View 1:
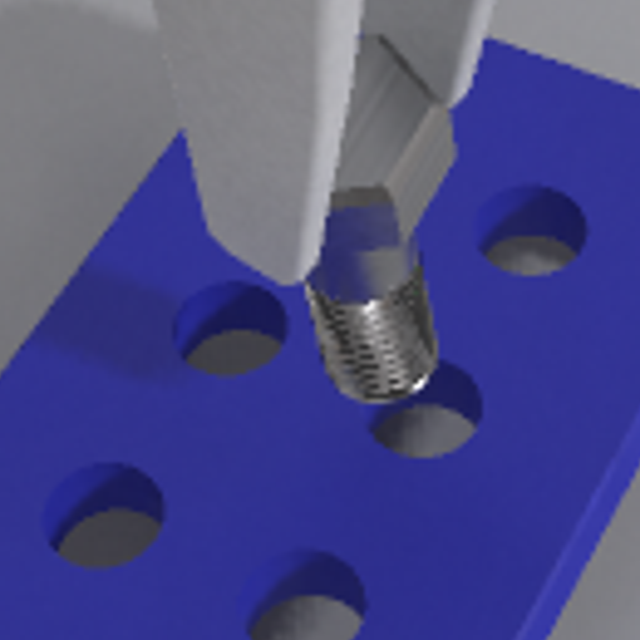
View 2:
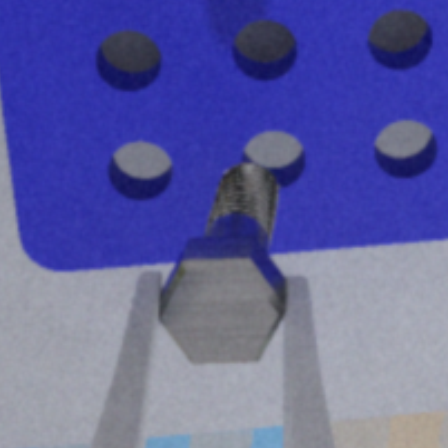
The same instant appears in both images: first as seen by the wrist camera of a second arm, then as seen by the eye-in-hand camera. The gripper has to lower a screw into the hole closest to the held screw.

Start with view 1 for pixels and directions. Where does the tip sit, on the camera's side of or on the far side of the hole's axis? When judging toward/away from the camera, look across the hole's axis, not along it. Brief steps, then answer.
View 1: tip at (381, 356), hole at (422, 406)
View 2: tip at (249, 188), hole at (273, 160)
Let g be the gap along the axis, d the offset away from view 1's camera, and s the offset to the right in view 1
s ≈ -2.6 mm
In view 1 it looks 3.5 mm out along the axis: 0.57 g + 0.82 d + 0.01 s = 3.5
In view 2 it looks 3.4 mm out along the axis: 0.46 g - 0.5 d + 0.73 s = 3.4
Solving: g = 9.2 mm, d = -2.1 mm
So: camera's side
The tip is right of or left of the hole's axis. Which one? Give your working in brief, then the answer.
Tip at (381, 356), hole at (422, 406)
Gap along the axis ≈ 9.3 mm
Pushed straight in, it lands at (387, 433)
Its miss has a component of 36.6 px left
Scale that way ≈ 14.09 px/mm
Offset = 36.6 / 14.09 = 2.6 mm
So: left
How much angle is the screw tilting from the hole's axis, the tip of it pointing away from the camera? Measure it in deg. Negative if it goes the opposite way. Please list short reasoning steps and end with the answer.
If it were straight, the screw would be seen about 36° from end-on
It's seen about 31° from end-on
Its tail end leans 36 - 31 = 5° towards the camera, so its tip points away from the camera
So: +5
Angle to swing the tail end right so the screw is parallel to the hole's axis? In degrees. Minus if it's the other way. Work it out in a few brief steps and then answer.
Tip at (381, 356)
20 mm back along its center line: (344, 191)
If it were straight, that would be at (365, 169)
The difference has a component of 21.9 px left
At about 16.07 px/mm, that's 21.9 / 16.07 = 1.4 mm
Its tail end leans asin(1.4 / 20) = 4° that way, so its tip points right
So: +4
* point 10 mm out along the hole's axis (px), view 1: (416, 323)
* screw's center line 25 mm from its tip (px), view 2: (223, 300)
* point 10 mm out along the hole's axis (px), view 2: (274, 197)
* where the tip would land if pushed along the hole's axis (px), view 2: (249, 154)
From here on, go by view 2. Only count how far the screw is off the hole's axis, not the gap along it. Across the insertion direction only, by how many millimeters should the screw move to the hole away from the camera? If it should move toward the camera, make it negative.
+0.9 mm
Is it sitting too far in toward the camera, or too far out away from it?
Too far in toward the camera
